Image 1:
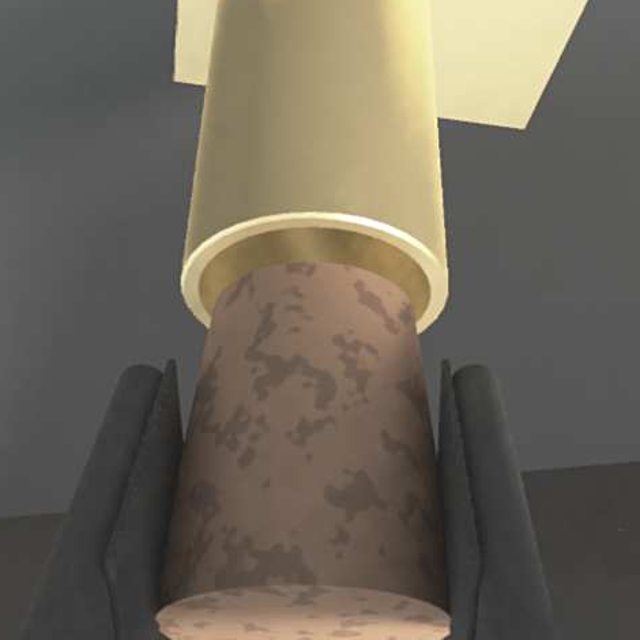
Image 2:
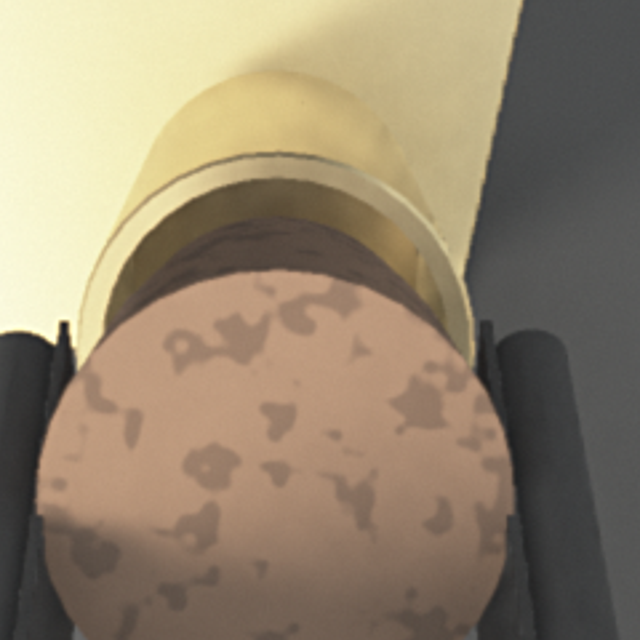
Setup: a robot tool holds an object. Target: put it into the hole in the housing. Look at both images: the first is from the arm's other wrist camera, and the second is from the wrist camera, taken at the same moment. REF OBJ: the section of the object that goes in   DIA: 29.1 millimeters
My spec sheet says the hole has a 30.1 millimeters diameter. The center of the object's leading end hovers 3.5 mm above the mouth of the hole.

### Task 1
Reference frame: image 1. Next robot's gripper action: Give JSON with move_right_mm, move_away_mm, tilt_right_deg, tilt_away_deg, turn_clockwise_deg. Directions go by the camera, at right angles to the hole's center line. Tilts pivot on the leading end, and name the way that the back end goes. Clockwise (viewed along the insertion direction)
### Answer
{"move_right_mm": 0.0, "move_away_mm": 0.4, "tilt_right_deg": 0, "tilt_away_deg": -1, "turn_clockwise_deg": 0}
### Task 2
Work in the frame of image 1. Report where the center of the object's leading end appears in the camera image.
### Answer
(314, 318)
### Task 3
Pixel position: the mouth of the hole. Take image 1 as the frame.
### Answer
(315, 296)
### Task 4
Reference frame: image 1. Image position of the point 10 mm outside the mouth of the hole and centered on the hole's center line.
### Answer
(312, 364)
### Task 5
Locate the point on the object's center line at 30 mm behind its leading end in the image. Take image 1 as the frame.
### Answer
(307, 555)
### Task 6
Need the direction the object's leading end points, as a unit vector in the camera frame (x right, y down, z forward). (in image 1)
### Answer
[0.00, -0.81, 0.58]
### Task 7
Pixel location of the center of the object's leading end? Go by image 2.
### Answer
(275, 364)
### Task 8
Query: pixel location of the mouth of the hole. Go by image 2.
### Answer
(275, 349)
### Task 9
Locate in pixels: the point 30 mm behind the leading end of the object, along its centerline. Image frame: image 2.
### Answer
(275, 470)
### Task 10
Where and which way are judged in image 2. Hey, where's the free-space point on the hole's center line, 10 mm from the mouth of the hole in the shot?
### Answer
(275, 379)
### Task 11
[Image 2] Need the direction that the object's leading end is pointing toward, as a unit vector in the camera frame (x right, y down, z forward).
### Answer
[-0.01, -0.17, 0.99]
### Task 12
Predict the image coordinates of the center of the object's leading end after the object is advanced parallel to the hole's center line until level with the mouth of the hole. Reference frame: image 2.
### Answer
(275, 354)
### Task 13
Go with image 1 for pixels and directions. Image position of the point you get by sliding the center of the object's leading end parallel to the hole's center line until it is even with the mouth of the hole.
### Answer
(314, 294)
